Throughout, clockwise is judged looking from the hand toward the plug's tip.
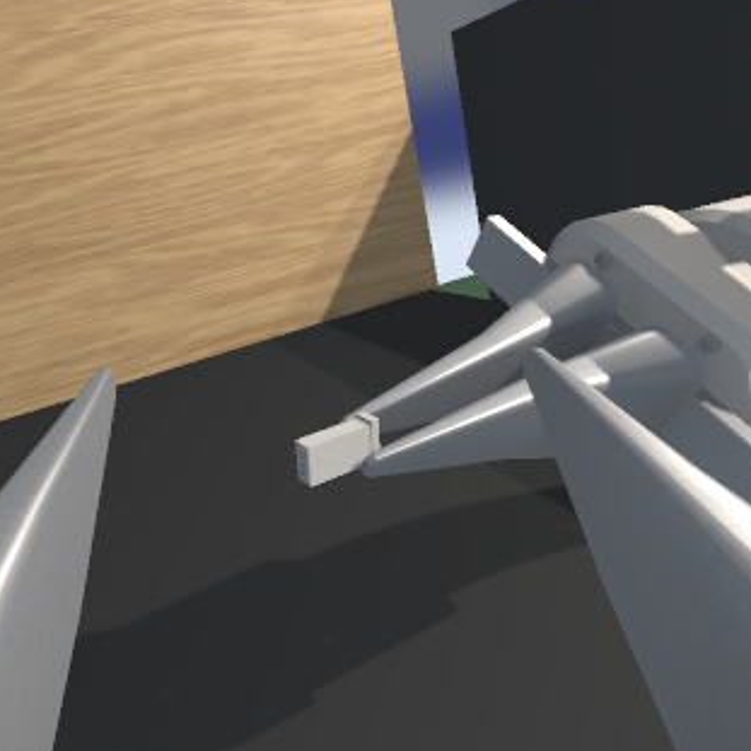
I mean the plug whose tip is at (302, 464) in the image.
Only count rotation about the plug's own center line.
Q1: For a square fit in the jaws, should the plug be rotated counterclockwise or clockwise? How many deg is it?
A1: Counterclockwise, 28 deg
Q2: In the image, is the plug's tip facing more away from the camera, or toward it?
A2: Toward
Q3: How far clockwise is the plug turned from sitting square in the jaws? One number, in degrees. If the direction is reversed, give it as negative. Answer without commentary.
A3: 28
